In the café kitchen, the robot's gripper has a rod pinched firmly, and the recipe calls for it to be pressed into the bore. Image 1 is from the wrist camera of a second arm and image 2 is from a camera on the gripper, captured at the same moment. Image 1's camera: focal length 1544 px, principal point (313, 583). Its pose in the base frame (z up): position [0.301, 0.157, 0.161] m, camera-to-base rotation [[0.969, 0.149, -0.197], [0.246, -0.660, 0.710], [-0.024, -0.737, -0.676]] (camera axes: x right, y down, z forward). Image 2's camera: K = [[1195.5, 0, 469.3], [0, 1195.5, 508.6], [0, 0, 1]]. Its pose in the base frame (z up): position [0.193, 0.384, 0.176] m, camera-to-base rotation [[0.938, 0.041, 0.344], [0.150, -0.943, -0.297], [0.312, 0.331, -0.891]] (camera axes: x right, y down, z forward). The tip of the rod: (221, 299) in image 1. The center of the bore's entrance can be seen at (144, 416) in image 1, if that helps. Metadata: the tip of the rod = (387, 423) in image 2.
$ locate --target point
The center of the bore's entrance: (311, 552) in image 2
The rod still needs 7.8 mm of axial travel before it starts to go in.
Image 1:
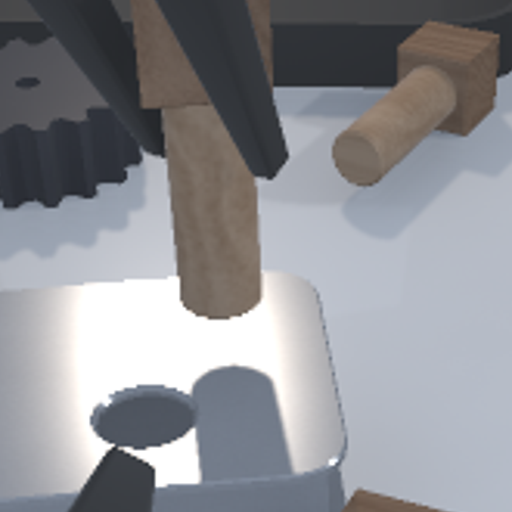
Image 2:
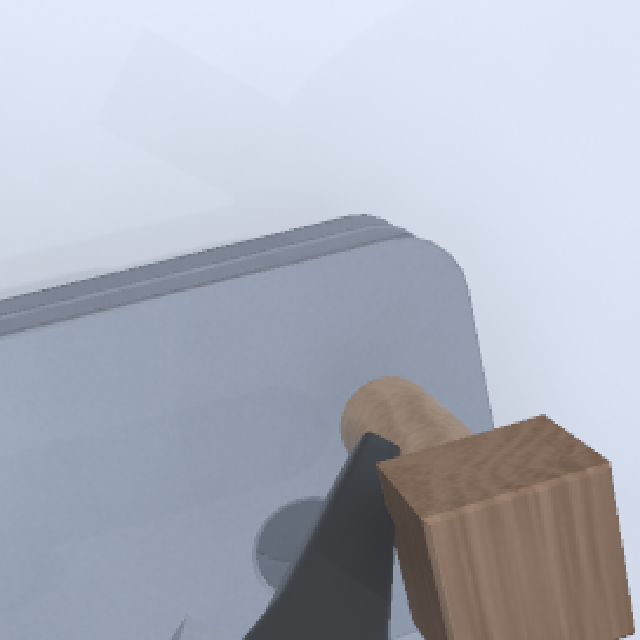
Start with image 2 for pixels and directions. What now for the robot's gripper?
Shift the rod 9 mm left and 19 mm down in the image. Then slide it straight in.
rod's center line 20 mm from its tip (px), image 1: (212, 179)
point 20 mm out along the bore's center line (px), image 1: (130, 297)
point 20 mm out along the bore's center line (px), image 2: (343, 612)
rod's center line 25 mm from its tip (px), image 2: (446, 485)
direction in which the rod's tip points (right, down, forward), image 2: [-0.31, -0.33, 0.89]
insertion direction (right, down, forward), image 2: [-0.31, -0.33, 0.89]
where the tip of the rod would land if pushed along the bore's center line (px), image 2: (373, 408)
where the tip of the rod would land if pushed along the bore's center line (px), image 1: (224, 343)
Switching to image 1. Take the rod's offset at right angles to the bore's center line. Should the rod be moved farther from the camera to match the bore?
No
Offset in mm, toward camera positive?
-17 mm
